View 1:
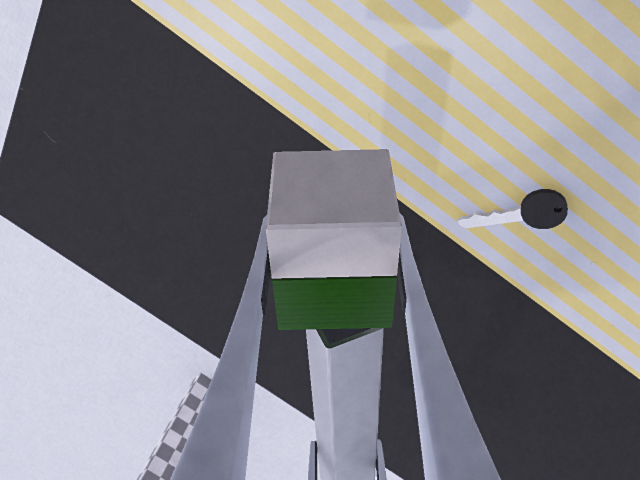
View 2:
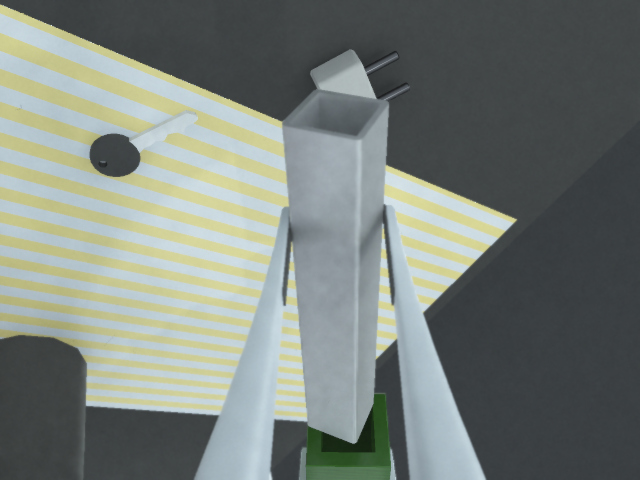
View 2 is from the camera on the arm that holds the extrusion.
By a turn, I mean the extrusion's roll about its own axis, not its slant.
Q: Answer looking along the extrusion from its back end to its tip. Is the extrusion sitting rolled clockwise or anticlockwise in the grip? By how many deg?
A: Clockwise, 23 degrees
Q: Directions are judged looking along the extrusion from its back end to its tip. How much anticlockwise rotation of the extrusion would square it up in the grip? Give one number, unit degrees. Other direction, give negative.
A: 23
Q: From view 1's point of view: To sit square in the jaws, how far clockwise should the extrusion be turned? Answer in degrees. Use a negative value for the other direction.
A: 23
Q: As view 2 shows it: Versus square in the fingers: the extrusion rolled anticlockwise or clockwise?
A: Clockwise
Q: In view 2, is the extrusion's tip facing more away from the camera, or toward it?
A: Away
